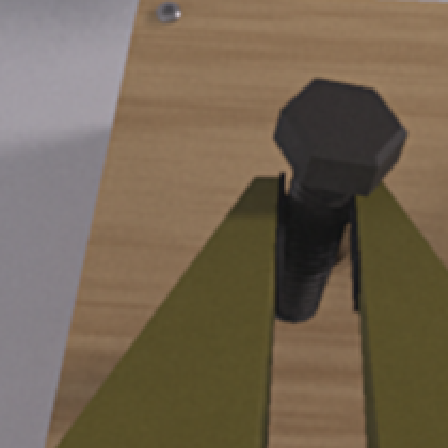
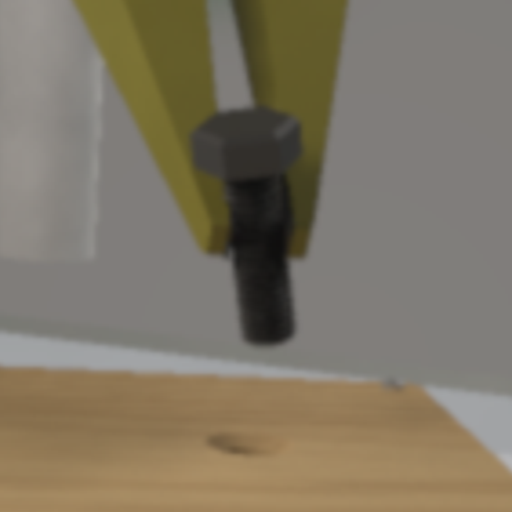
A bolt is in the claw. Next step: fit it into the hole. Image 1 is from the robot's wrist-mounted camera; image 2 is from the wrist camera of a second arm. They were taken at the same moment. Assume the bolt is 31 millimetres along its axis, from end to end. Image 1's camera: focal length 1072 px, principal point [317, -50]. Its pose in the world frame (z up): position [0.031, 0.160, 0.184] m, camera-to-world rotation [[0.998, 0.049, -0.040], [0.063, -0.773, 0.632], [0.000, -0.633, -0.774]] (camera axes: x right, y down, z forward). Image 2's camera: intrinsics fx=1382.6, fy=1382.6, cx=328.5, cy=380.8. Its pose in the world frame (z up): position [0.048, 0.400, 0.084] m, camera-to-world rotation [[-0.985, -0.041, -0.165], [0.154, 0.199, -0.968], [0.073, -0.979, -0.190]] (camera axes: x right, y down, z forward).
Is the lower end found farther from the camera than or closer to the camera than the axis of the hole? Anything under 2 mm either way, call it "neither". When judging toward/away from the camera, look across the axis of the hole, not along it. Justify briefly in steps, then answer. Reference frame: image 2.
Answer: Image 2: lower end at [269, 334], hole at [250, 444]
Image 1: lower end at [288, 298], hole at [321, 234]
Let g be the gap along the axis, d the offset away from image 2's camera, and s the offset to the right in image 2
s ≈ 1.5 mm
In image 2 it looks 15.4 mm out along the axis: 0.97 g + 0.24 d = 15.4
In image 1 it looks -7.7 mm out along the axis: 0.41 g - 0.9 d + 0.16 s = -7.7
Solving: g = 12.3 mm, d = 14.4 mm
Answer: farther

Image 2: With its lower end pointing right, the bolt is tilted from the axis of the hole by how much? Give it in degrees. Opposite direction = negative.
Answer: +9

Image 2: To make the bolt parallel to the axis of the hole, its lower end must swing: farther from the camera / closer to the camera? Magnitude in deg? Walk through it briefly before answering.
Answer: If it were straight, the bolt would be seen about 81° from end-on
It's seen about 62° from end-on
Its tail end leans 81 - 62 = 19° closer to the camera, so its lower end points farther from the camera
Answer: closer, 19°
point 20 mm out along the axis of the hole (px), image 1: [322, 167]
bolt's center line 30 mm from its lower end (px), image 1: [344, 123]
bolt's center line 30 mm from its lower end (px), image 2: [245, 130]
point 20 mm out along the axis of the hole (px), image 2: [260, 292]
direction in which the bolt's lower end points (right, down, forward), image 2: [0.08, 0.86, 0.50]
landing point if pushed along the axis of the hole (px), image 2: [263, 420]
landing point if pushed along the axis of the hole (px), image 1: [290, 333]
